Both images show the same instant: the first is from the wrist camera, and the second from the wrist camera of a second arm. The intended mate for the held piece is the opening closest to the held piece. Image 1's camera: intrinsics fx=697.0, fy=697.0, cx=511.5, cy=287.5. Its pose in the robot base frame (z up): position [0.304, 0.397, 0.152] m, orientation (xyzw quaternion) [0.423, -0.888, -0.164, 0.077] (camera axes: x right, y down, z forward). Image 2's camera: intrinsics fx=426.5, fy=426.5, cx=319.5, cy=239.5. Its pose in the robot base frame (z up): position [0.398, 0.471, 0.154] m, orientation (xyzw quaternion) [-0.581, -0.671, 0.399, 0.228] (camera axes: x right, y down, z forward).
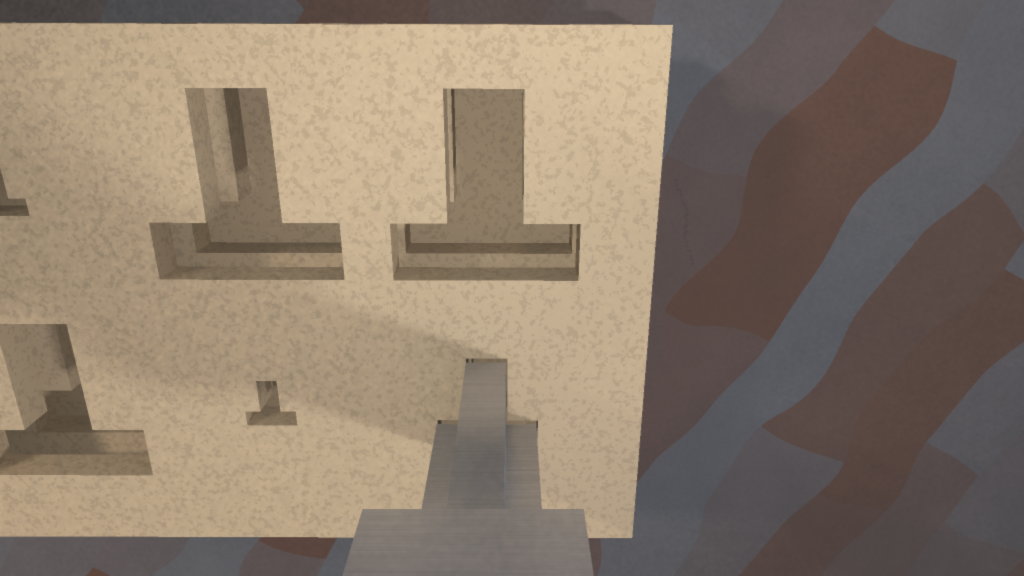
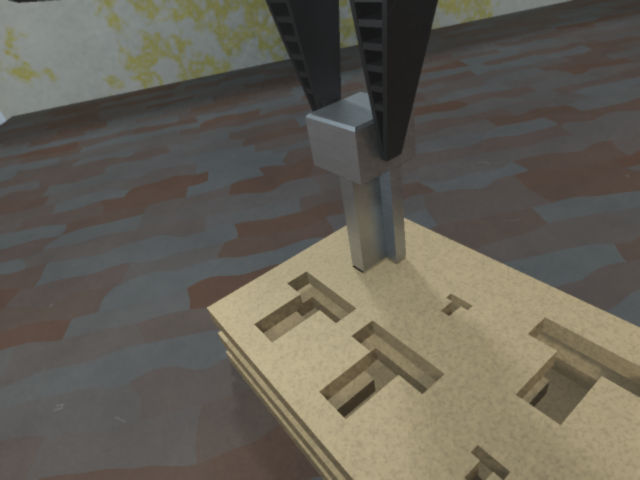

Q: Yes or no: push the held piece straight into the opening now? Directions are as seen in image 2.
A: Yes. It's lined up and straight, so slide it straight in.
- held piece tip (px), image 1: (486, 404)
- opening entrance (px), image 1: (487, 404)
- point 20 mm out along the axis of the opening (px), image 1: (483, 466)
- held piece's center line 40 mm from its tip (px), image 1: (477, 553)
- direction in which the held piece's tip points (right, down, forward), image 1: [0.00, -0.36, 0.93]
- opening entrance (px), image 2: (374, 259)
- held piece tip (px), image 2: (374, 259)
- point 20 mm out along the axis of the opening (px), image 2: (370, 221)
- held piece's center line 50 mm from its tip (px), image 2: (363, 153)
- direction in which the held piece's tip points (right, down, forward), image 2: [0.16, 0.80, 0.57]
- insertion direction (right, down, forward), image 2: [0.16, 0.80, 0.58]
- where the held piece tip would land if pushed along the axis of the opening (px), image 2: (374, 259)
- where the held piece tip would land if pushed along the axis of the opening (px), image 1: (486, 404)
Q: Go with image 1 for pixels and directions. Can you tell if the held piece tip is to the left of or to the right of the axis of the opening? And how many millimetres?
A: 0 mm
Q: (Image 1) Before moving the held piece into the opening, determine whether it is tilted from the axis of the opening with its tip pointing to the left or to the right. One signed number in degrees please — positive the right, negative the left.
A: 0
